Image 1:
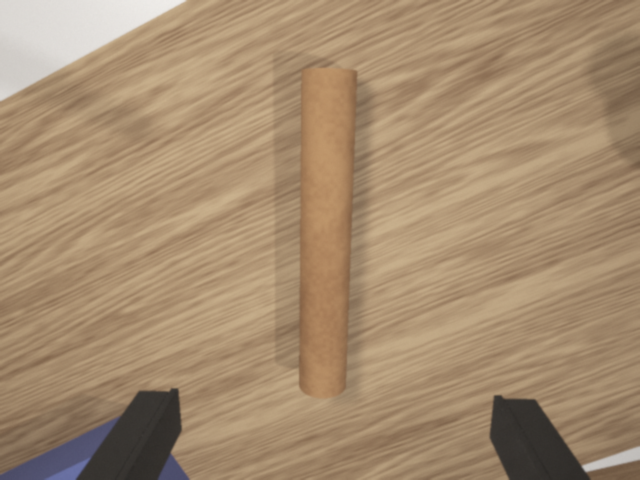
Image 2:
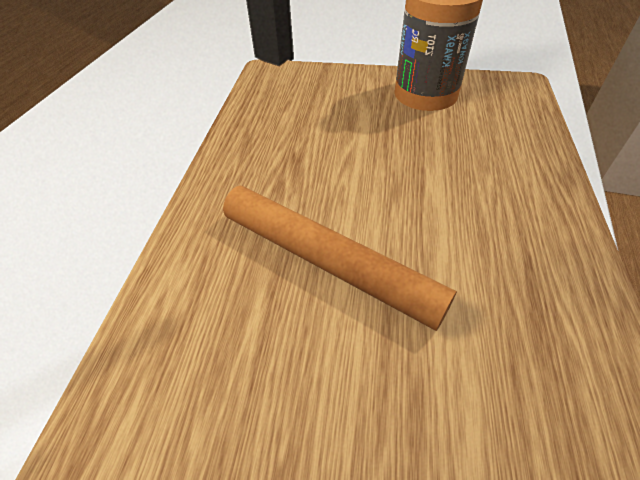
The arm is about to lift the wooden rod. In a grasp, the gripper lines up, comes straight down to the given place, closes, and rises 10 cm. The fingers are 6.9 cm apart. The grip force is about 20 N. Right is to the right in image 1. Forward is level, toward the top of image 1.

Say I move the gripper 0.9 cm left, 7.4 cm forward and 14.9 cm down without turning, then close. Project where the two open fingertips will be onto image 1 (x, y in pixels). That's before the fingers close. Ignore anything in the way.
(247, 93) and (389, 93)

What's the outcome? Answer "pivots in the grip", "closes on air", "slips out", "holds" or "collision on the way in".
holds
